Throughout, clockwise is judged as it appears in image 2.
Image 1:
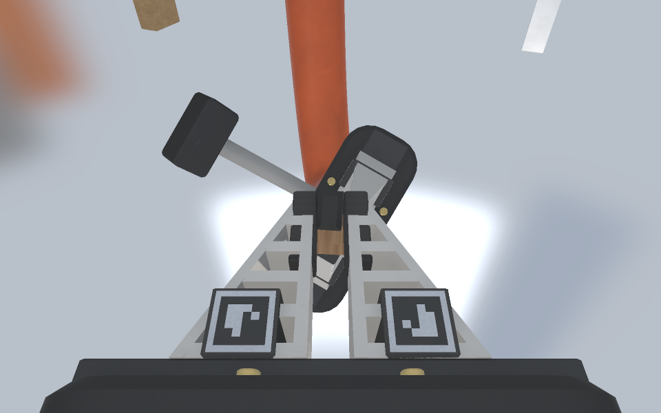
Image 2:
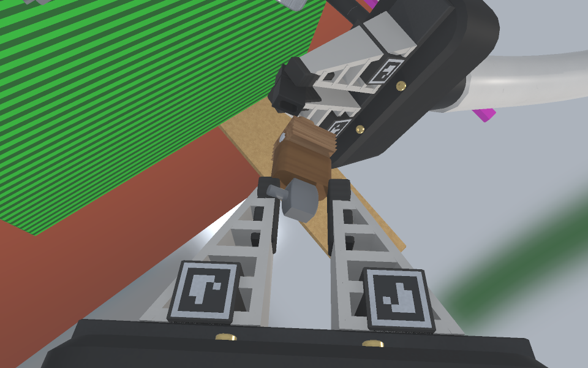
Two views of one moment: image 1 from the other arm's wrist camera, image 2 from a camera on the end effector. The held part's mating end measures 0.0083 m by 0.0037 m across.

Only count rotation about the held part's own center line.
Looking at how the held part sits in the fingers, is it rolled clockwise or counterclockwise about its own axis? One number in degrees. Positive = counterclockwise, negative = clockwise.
-28
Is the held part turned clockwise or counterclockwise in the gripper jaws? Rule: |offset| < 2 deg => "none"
Clockwise
